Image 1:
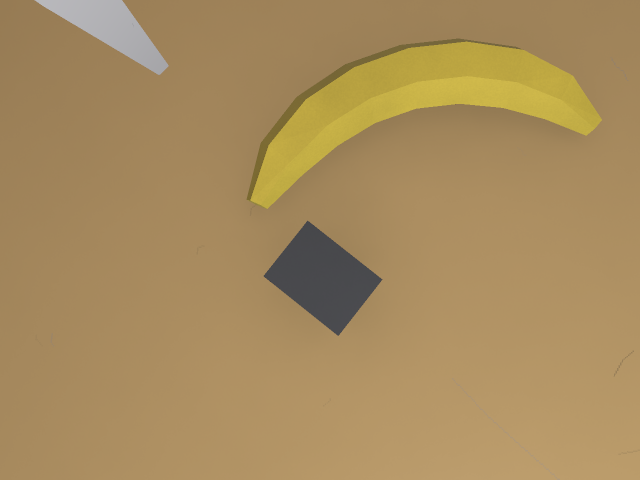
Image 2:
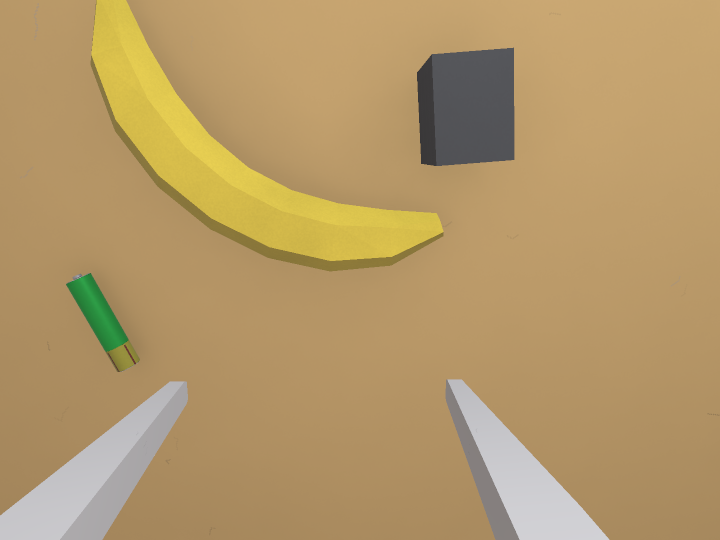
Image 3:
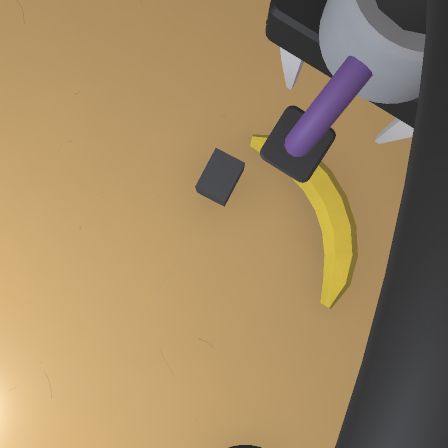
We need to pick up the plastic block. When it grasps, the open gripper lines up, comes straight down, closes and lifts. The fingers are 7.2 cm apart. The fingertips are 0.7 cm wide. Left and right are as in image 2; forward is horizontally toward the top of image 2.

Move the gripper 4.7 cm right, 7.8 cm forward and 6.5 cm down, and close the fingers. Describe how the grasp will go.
It's held firmly, and lifts cleanly.

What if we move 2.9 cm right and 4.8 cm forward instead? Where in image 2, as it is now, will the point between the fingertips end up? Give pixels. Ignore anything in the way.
(426, 219)

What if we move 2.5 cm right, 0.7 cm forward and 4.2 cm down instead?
(395, 317)

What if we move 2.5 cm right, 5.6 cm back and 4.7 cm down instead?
(392, 464)

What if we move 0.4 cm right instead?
(330, 389)

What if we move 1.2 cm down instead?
(319, 371)

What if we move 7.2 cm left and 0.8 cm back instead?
(60, 417)

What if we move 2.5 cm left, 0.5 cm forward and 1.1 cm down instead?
(234, 357)

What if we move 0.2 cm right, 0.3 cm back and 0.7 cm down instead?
(325, 386)
